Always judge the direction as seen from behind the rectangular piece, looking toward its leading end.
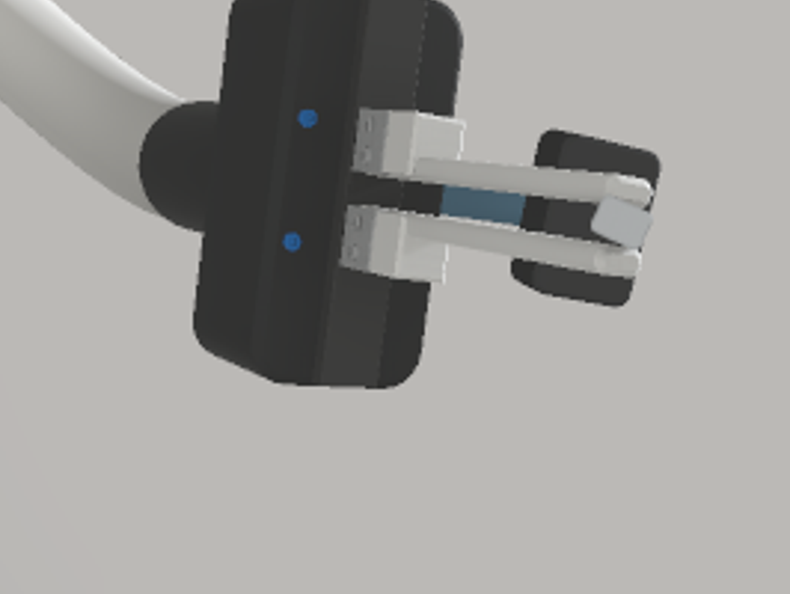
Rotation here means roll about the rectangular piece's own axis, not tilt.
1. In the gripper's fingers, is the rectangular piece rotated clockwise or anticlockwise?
anticlockwise
